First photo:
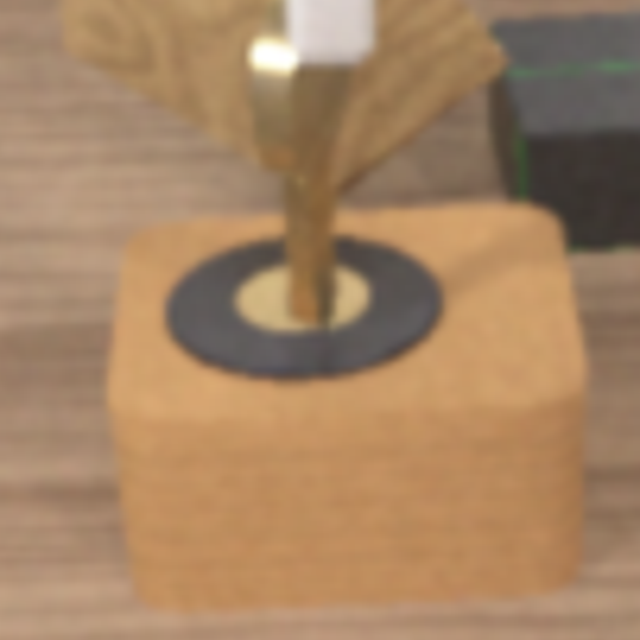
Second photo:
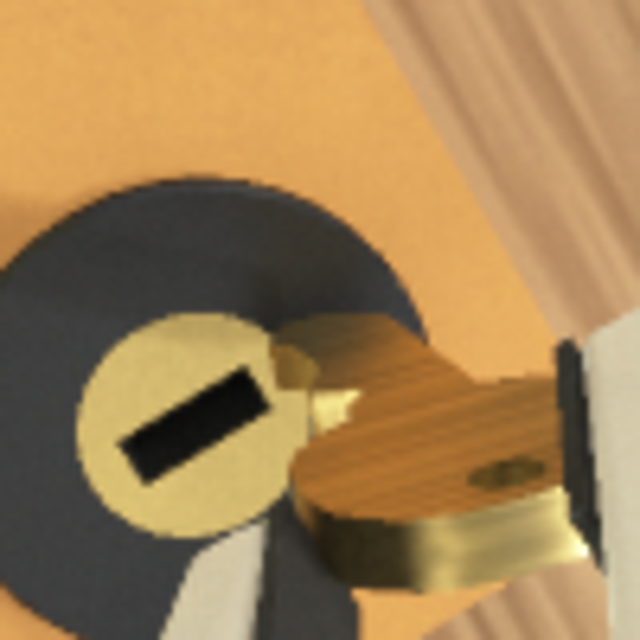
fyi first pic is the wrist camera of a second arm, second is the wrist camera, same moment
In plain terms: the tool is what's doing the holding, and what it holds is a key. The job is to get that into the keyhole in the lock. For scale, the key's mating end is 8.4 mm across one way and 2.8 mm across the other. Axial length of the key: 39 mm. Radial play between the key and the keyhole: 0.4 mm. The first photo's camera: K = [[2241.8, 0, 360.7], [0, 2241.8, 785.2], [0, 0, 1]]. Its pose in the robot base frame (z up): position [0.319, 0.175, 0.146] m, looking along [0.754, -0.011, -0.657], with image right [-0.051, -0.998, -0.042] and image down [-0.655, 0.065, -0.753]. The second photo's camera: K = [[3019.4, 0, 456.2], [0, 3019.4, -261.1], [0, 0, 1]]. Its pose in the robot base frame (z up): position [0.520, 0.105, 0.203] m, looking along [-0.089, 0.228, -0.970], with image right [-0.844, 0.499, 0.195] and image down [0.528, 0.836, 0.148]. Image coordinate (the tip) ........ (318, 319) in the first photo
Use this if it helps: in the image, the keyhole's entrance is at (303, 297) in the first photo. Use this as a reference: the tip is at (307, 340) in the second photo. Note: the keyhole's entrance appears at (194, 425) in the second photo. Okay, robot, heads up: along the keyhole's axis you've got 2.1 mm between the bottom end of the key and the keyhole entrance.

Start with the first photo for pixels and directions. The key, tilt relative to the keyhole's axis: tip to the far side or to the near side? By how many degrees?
10 deg to the far side

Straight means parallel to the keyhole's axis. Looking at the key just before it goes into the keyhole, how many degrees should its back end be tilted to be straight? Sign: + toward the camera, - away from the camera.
-10°

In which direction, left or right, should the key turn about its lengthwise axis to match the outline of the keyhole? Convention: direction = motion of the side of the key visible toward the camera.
Right

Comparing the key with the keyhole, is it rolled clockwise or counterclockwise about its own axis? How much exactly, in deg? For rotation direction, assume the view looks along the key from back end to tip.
20 deg clockwise

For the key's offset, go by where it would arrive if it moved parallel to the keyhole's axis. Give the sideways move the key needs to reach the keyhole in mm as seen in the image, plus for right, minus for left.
-1.5 mm

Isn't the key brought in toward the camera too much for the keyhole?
Yes

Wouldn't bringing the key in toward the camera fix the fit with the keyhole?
No

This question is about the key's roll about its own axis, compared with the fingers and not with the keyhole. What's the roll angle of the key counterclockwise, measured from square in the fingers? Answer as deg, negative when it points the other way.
-23

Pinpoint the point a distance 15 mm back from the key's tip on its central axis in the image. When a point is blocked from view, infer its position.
(312, 202)

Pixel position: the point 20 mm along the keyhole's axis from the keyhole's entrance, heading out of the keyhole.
(291, 124)

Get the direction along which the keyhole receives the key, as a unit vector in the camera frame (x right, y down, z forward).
[0.04, 0.75, 0.66]

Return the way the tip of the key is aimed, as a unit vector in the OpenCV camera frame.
[0.03, 0.63, 0.78]

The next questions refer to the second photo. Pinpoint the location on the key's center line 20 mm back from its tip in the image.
(413, 427)

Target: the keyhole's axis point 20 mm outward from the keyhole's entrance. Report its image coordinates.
(235, 559)

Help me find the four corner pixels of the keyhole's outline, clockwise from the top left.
(115, 441), (245, 363), (273, 409), (144, 487)

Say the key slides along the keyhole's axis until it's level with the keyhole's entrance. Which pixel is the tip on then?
(302, 329)

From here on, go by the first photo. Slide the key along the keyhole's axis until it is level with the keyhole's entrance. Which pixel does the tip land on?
(319, 337)
